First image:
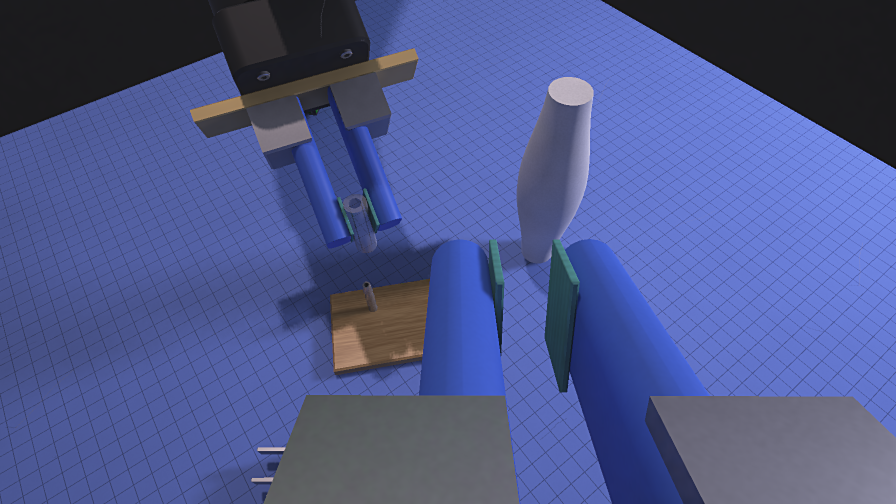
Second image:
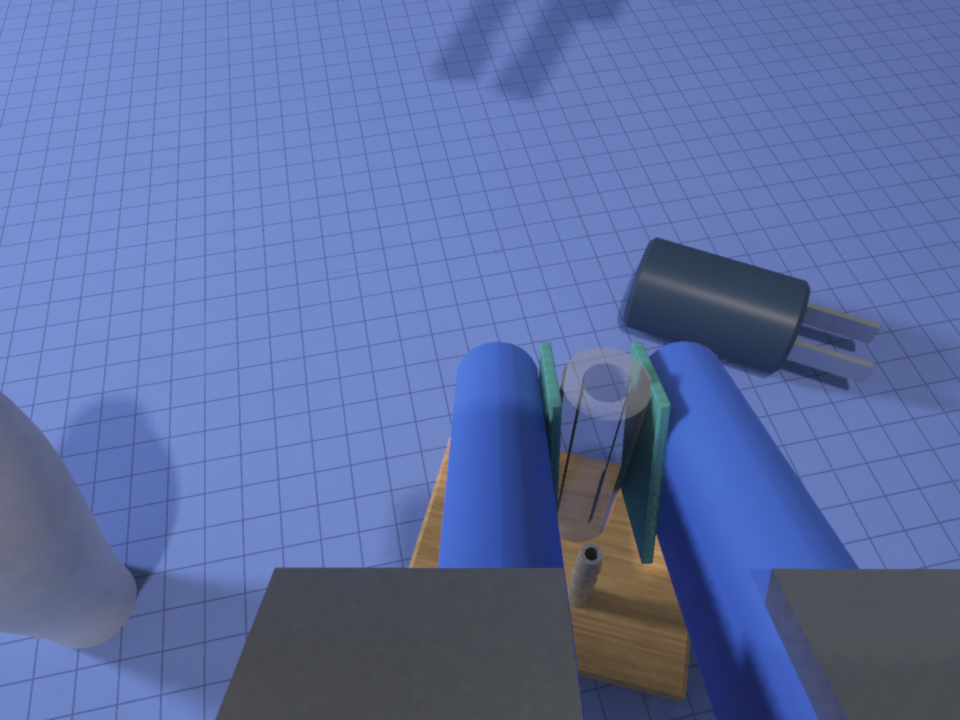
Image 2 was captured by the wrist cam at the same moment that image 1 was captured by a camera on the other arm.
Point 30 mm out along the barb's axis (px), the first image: (356, 250)

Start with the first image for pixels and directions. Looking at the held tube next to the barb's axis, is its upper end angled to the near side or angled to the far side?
Near side
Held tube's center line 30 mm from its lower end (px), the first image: (355, 205)
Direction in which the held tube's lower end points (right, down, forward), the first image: [0.02, 0.53, 0.85]
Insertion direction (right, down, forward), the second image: [0.01, 0.57, 0.82]

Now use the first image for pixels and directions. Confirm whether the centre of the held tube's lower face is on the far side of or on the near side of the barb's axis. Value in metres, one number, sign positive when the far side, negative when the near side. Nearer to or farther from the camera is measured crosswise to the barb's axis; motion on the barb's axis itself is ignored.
0.004
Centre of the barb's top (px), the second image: (591, 553)
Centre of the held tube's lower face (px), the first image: (366, 244)
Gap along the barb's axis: 0.027 m

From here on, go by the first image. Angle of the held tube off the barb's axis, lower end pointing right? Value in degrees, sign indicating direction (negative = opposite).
1
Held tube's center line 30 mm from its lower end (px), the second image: (604, 391)
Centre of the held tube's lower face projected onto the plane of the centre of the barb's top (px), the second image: (560, 573)
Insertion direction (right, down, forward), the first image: [0.02, 0.57, 0.82]
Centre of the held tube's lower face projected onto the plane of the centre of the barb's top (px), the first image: (374, 275)
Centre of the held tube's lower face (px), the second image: (575, 510)
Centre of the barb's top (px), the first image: (366, 284)
